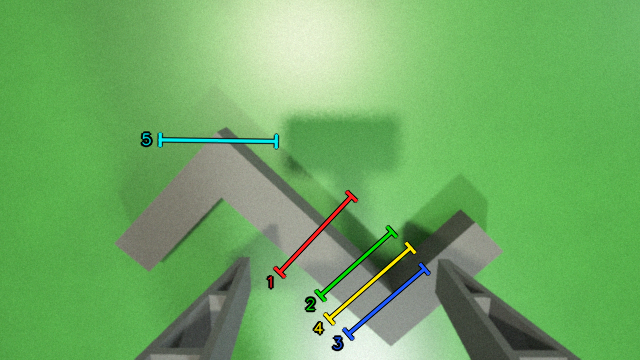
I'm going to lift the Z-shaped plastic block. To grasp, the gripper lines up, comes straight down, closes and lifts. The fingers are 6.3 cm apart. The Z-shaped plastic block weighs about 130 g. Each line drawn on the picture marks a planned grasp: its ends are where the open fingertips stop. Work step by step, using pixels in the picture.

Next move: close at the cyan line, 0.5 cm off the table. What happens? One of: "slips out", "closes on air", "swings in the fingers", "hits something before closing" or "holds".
Open fingertips: (160, 139) and (276, 141)
Way in: clear.
The fingers overlap it by 1.7 cm from their tips.
They meet a corner or a slope.
That's too steep for friction to hold.
Answer: slips out
